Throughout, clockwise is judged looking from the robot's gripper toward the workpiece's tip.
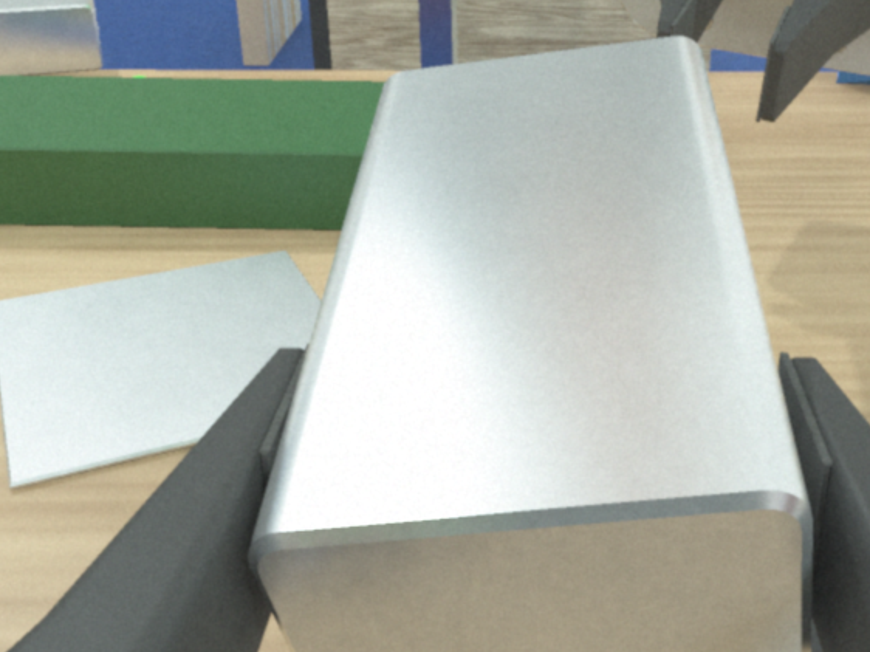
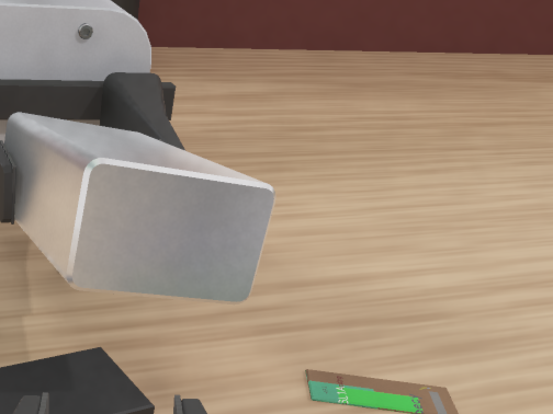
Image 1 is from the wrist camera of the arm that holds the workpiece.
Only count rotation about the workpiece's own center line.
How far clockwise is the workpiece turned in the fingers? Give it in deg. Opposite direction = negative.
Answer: -9
